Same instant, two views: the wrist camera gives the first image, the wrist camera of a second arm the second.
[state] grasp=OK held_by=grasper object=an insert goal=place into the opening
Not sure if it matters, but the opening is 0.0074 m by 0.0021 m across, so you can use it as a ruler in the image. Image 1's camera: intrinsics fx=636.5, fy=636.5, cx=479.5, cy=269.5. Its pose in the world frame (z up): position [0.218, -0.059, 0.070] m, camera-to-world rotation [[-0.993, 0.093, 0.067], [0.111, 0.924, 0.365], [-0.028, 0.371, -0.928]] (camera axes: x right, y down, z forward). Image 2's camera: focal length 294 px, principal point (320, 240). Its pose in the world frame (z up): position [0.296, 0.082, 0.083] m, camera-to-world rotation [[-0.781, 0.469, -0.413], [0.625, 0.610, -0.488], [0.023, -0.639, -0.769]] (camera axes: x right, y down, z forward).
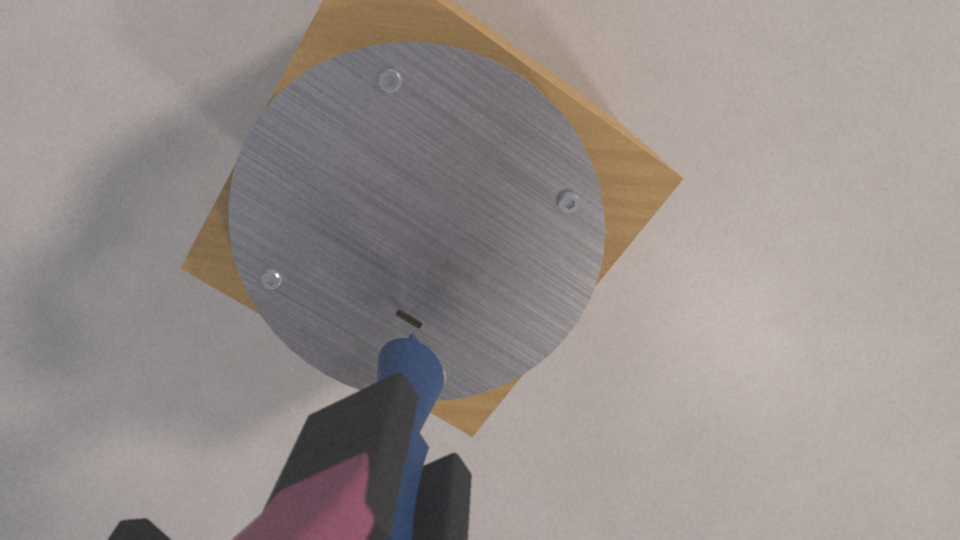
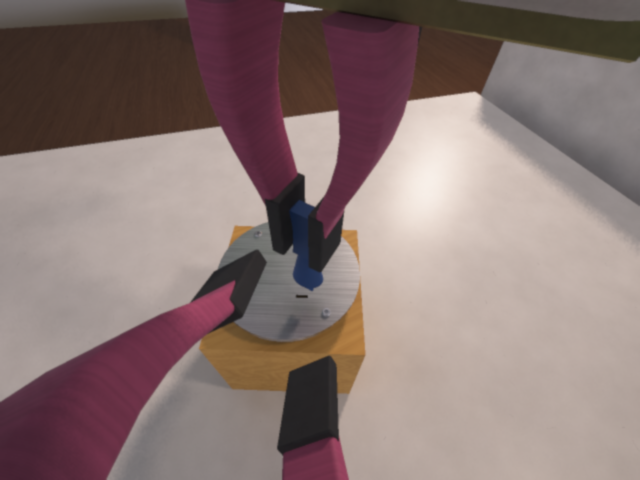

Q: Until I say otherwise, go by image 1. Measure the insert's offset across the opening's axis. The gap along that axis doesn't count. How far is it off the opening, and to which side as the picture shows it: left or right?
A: 3.7 mm to the right

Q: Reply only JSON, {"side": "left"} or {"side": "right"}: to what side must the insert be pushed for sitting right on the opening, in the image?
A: {"side": "left"}

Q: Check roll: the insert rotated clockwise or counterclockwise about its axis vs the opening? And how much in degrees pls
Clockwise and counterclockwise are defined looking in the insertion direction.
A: 29° clockwise

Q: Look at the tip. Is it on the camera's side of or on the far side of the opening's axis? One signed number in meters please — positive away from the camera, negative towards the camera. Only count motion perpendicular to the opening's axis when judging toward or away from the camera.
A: 0.0011

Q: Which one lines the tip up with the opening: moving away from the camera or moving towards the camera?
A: Towards
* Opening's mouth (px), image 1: (409, 318)
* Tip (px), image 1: (417, 344)
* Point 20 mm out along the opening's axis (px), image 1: (397, 358)
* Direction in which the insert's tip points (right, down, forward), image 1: [0.03, -0.37, 0.93]
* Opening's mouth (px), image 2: (301, 296)
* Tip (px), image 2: (308, 288)
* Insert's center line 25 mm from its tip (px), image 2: (307, 263)
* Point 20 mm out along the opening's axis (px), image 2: (300, 278)
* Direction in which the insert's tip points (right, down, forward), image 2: [-0.02, 0.64, 0.77]
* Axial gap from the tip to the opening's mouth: 0.0095 m
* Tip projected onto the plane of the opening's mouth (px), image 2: (308, 296)
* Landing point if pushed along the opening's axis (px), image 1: (422, 326)
